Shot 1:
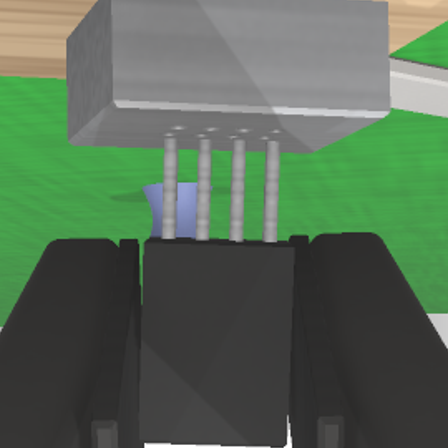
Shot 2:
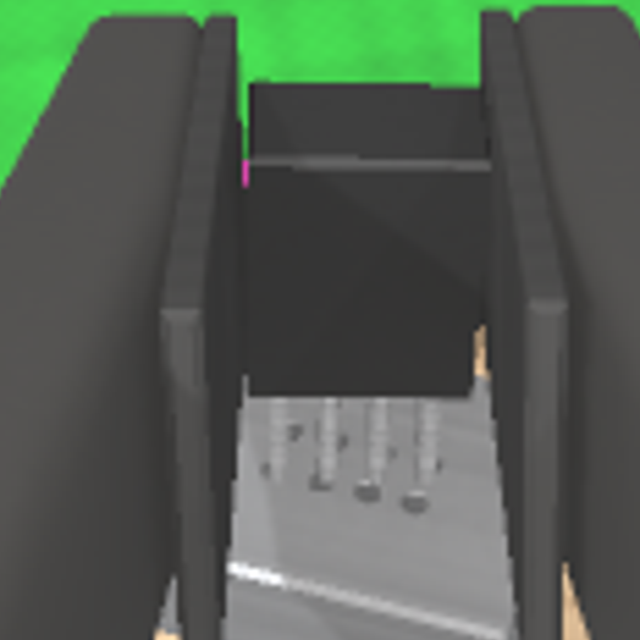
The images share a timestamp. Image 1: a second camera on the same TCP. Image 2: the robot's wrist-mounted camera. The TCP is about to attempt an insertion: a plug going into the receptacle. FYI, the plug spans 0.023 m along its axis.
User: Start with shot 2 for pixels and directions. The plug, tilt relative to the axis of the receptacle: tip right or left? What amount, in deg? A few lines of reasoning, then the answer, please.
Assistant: Tip at [352, 459]
20 mm back along its center line: [366, 166]
If it were straight, that would be at [345, 212]
The difference has a component of 23.1 px right
At about 21.7 px/mm, that's 23.1 / 21.7 = 1.1 mm
Its tail end leans asin(1.1 / 20) = 3° that way, so its tip points left
=> 3° left
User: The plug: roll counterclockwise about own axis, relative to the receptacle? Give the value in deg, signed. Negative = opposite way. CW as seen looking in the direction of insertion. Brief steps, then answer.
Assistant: Across its tip, its midline runs from [271, 457] to [432, 460]
Matched to the receptacle, that would run from [275, 440] to [429, 478]
So it's rolled about 17° counterclockwise
=> 17
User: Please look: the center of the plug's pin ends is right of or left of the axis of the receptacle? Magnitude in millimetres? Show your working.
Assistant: Tip at [352, 459], receptacle at [351, 465]
Gap along the axis ≈ 0.6 mm
Pushed straight in, it lands at [352, 465]
Its miss has a component of 0.6 px right
Scale that way ≈ 19.13 px/mm
Offset = 0.6 / 19.13 = 0.0 mm
=> 0.0 mm
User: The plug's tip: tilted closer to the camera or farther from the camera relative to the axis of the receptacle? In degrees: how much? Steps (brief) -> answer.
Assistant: If it were straight, the plug would be seen about 34° from end-on
It's seen about 43° from end-on
Its tail end leans 43 - 34 = 9° farther from the camera, so its tip points closer to the camera
=> 9° closer
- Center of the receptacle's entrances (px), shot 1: [222, 132]
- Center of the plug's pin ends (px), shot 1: [222, 140]
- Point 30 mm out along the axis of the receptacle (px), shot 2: [340, 71]
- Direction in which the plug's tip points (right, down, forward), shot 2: [-0.02, 0.75, 0.66]
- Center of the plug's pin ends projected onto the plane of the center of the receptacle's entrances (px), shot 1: [222, 132]
